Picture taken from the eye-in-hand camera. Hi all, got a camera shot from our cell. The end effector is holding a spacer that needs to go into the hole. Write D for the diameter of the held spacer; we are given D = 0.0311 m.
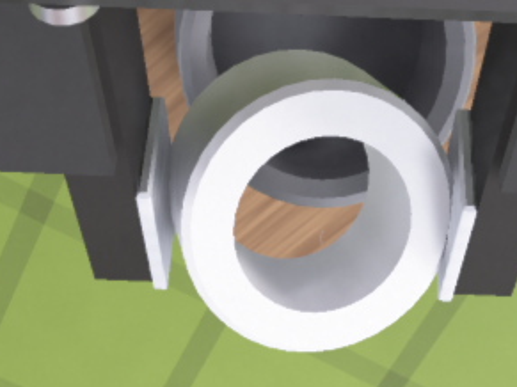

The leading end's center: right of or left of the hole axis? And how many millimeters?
5.2 mm left
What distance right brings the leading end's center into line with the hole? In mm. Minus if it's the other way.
5.2
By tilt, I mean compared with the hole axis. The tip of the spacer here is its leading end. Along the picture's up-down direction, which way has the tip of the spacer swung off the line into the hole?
Upward
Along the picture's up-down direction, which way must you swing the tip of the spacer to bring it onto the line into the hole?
Downward
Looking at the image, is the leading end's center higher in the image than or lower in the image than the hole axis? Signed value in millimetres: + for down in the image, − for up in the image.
12.3
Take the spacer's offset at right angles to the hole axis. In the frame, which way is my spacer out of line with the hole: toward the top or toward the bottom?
bottom
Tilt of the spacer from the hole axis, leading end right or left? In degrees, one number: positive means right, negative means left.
-10
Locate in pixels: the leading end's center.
(291, 182)
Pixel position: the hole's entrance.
(328, 62)
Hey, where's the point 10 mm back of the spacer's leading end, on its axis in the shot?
(309, 208)
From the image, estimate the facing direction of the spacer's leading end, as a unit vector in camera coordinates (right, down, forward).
[-0.21, -0.53, 0.82]
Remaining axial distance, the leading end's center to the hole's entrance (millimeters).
Can't tell exactly when looking along the axis: about 7 to 21 mm. A side view would settle it.
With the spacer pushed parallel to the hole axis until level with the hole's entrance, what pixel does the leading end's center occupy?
(287, 159)
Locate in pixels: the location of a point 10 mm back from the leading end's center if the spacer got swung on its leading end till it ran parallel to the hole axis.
(295, 206)
